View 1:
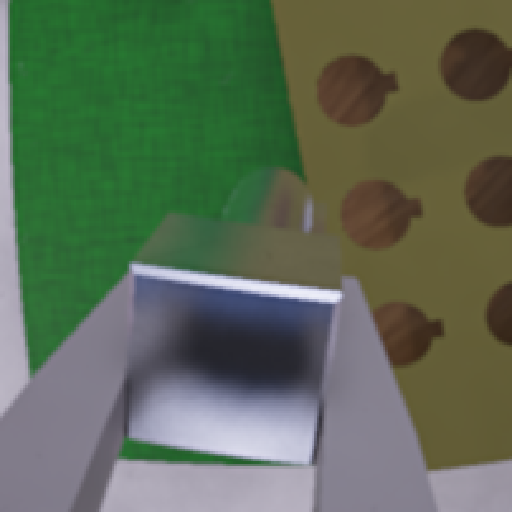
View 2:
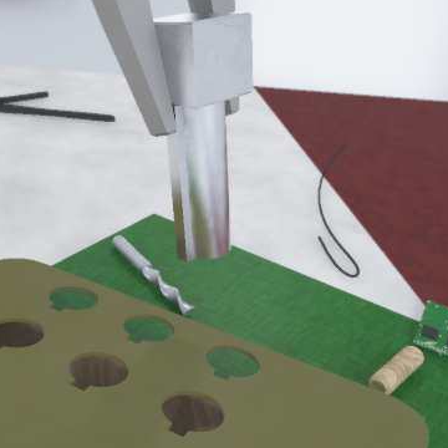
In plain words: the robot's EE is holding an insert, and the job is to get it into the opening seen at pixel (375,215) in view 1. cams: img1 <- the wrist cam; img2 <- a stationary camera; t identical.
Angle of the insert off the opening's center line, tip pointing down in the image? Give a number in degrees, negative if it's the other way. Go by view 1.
-9
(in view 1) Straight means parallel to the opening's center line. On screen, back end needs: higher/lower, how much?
Higher, 9°
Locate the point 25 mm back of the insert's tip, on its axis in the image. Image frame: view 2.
(202, 196)
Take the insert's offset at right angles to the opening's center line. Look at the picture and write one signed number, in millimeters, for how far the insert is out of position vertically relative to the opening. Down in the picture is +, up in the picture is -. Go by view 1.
-6.6 mm
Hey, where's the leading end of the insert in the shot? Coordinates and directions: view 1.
(271, 206)
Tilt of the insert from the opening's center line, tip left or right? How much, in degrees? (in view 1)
11 deg left
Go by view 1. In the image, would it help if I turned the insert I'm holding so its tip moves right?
Yes
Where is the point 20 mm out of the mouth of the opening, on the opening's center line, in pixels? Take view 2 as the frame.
(155, 288)
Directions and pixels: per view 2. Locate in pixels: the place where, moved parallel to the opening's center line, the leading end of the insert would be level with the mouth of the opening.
(192, 316)
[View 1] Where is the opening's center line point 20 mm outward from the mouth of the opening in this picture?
(367, 223)
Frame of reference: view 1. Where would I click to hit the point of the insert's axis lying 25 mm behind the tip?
(264, 233)
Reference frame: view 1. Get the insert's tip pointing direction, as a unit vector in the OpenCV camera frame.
[0.02, -0.15, 0.99]
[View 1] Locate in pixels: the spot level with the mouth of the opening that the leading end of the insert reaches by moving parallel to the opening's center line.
(300, 193)
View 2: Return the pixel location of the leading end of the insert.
(205, 248)
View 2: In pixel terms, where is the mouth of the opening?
(149, 327)
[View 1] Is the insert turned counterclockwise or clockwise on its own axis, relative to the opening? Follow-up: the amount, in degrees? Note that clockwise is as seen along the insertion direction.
19 deg clockwise
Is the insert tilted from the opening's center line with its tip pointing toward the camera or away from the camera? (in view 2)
Away
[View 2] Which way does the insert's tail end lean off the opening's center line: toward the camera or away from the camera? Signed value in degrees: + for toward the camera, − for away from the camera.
4
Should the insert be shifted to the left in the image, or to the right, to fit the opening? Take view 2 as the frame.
It should be shifted to the left.
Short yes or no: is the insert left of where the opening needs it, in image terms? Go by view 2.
No
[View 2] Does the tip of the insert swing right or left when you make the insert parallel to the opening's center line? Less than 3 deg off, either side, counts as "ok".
Left
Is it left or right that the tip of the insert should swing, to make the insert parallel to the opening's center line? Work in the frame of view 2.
Left
